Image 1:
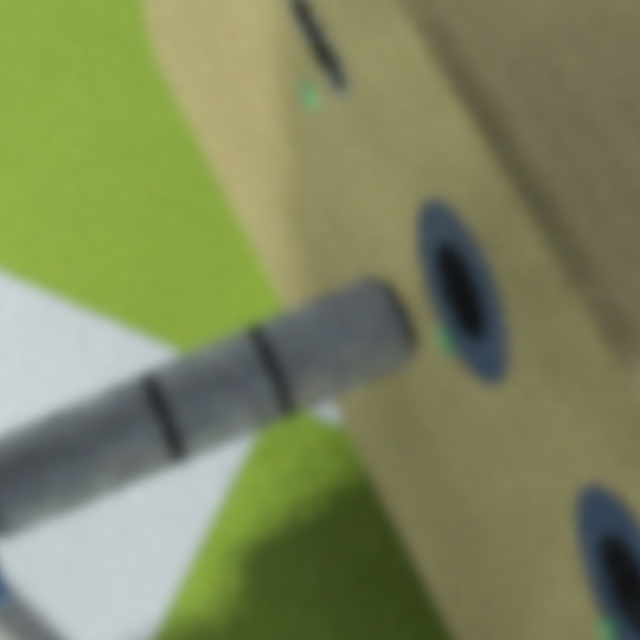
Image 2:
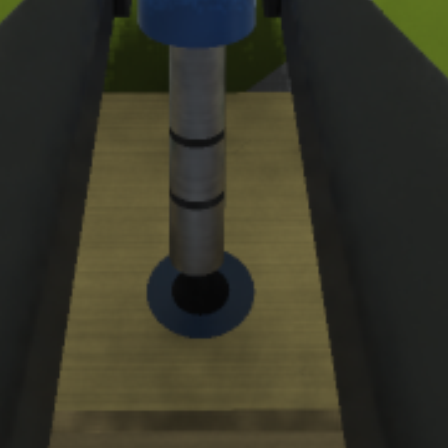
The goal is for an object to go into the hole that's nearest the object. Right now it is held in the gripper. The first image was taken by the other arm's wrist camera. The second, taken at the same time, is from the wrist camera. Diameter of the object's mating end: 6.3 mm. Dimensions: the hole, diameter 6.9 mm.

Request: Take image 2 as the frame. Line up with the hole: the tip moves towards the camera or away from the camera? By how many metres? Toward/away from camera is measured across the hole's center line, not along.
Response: 0.000 m
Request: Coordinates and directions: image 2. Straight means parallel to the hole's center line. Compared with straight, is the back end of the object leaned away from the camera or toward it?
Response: Away from the camera
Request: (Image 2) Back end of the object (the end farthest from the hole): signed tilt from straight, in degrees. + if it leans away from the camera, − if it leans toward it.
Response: 10.5°
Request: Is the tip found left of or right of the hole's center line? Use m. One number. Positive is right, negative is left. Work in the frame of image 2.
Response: 0.000
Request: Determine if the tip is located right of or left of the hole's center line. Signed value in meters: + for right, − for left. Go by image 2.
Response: 0.000
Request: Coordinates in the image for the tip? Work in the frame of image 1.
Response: [403, 313]
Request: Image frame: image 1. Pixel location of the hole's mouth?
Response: [461, 291]
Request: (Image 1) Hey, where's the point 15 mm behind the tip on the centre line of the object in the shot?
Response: [190, 406]
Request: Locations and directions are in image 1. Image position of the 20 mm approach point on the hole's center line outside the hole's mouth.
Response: [178, 387]
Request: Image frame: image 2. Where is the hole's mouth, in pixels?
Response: [200, 290]
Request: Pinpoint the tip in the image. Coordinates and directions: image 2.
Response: [197, 264]
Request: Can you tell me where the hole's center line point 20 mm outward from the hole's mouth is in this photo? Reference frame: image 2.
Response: [199, 153]
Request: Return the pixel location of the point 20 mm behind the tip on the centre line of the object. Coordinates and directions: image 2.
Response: [197, 103]
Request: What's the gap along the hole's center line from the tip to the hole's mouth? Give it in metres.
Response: 0.004 m
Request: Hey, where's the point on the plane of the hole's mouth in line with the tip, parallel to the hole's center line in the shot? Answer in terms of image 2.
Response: [197, 293]
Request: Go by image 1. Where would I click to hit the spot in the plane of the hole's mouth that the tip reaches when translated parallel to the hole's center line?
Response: [464, 292]
